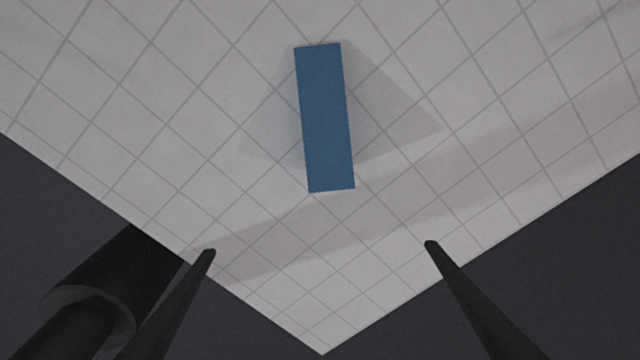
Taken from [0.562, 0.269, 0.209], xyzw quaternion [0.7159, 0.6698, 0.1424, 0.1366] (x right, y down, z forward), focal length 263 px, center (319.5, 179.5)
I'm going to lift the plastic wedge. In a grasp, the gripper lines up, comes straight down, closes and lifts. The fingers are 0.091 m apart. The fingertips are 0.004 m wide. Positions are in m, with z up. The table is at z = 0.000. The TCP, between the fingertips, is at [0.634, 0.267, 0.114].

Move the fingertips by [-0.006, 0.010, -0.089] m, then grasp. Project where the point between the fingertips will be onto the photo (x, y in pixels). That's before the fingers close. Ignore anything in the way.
[331, 164]

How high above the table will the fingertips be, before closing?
0.025 m

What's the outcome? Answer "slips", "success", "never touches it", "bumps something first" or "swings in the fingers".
success

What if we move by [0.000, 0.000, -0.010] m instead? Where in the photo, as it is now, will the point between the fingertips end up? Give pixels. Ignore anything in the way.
[319, 234]

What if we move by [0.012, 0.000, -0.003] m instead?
[320, 264]

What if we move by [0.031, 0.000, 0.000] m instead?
[324, 300]

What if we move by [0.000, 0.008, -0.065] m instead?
[329, 185]
